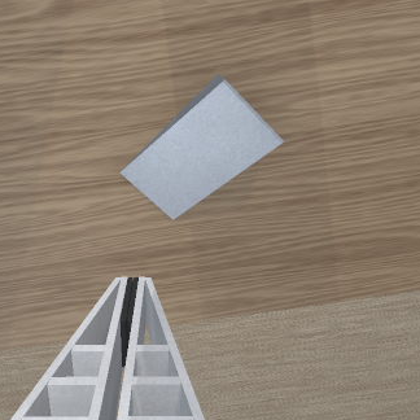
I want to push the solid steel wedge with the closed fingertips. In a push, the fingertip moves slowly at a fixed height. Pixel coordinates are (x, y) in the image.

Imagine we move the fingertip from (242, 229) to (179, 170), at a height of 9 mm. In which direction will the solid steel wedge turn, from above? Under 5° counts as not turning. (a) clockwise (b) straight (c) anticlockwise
a
